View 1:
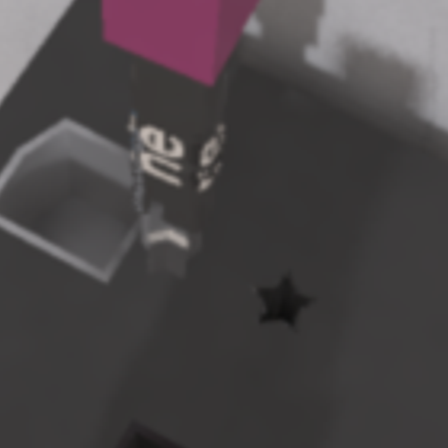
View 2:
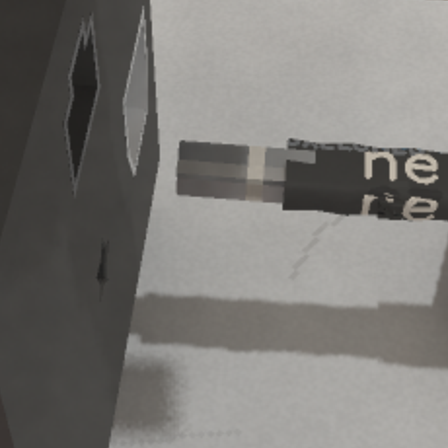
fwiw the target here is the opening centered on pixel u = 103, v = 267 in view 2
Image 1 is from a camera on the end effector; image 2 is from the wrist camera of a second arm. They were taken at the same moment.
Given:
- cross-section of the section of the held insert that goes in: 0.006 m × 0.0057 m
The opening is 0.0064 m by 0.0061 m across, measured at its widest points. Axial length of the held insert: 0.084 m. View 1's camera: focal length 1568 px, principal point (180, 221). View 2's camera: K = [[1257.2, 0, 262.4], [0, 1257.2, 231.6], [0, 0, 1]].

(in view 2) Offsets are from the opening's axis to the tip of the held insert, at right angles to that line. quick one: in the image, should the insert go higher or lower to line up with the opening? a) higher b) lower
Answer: b

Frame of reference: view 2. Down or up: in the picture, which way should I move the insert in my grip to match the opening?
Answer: down

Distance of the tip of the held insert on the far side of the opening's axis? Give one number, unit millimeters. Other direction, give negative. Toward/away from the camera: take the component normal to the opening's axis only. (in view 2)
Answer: 4.5

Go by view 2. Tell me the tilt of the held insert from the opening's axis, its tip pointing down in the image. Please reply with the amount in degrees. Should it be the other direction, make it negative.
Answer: -1

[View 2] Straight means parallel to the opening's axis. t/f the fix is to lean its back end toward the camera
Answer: true

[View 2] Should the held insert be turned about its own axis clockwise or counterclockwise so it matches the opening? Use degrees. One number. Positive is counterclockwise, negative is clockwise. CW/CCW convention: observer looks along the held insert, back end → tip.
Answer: -3
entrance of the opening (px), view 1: (282, 302)
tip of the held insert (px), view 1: (169, 255)
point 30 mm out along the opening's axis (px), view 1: (312, 170)
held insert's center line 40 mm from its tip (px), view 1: (182, 30)
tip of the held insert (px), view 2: (178, 165)
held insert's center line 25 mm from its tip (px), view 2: (413, 184)
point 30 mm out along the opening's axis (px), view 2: (395, 288)
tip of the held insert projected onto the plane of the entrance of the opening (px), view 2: (117, 161)
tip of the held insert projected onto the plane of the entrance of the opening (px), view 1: (168, 280)
